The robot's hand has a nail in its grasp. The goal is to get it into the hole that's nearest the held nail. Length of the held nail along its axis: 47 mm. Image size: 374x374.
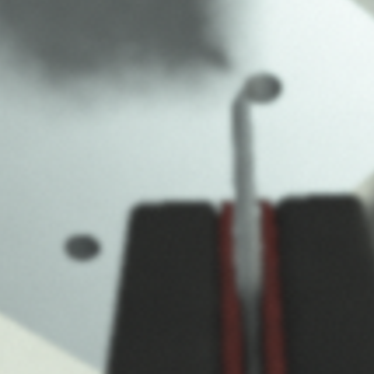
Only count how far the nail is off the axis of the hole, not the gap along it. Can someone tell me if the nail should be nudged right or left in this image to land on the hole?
It should be nudged right.
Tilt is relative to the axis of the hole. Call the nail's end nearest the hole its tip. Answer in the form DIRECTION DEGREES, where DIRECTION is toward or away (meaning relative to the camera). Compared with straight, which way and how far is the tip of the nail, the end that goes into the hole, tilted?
away 6
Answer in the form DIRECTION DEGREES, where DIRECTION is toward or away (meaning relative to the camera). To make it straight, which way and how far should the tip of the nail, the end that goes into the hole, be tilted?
toward 6
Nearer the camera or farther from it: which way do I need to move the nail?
Farther from it.
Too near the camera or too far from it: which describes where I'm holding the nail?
Too near the camera.
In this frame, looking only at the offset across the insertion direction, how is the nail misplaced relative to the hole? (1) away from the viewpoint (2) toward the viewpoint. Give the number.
2
